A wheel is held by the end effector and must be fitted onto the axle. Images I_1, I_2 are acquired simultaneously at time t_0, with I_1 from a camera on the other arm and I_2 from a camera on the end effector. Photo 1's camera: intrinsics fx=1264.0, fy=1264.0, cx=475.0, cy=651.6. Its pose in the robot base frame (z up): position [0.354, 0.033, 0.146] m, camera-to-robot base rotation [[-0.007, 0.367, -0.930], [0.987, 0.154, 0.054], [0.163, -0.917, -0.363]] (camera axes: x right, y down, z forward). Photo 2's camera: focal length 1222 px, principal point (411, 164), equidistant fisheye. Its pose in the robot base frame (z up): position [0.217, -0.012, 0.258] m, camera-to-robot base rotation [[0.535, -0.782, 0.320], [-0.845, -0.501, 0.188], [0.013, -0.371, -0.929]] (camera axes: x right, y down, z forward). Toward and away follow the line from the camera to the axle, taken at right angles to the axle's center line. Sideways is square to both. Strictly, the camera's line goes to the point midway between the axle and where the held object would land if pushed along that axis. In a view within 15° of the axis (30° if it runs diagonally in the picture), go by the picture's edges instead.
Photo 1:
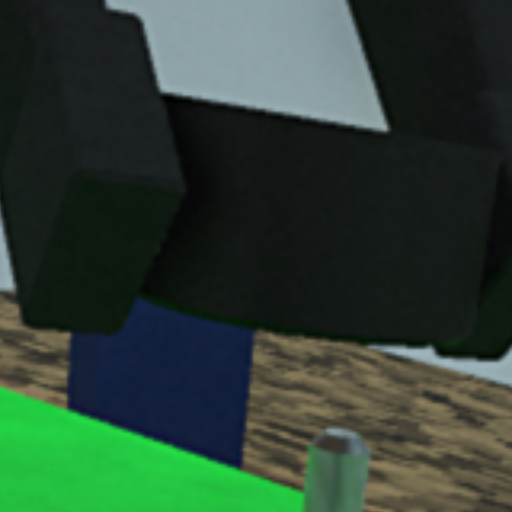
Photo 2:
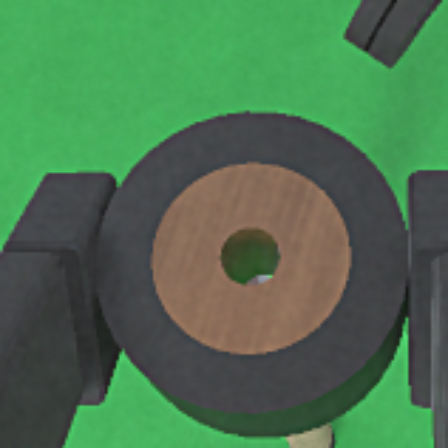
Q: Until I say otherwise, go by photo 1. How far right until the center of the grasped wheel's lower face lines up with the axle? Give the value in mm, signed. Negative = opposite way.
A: +4.9
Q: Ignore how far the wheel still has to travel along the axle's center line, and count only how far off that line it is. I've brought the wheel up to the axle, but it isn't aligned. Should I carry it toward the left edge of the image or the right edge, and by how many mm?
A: The right edge, 4.9 mm
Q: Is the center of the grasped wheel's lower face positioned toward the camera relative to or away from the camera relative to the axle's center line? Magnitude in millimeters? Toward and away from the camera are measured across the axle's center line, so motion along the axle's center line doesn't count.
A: Away, 2.4 mm
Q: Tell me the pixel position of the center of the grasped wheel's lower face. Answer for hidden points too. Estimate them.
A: (300, 312)
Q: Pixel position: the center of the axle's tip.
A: (342, 433)
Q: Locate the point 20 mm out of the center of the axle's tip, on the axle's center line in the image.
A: (371, 200)
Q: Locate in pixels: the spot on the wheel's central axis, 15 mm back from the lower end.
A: (320, 130)
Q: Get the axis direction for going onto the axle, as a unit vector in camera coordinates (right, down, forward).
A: [-0.16, 0.92, 0.36]
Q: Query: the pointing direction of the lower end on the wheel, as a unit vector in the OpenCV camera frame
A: [-0.16, 0.92, 0.36]
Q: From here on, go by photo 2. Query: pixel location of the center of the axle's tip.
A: (247, 286)
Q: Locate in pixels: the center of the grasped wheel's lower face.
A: (266, 300)
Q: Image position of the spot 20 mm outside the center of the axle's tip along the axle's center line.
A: (225, 231)
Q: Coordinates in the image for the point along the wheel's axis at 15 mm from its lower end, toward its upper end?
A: (251, 259)
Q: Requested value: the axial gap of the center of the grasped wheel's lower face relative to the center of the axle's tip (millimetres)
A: 9.6 mm
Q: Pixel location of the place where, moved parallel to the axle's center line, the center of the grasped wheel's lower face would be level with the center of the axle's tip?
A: (274, 322)
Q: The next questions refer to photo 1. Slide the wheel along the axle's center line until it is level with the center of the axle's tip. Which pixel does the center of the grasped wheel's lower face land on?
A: (288, 419)
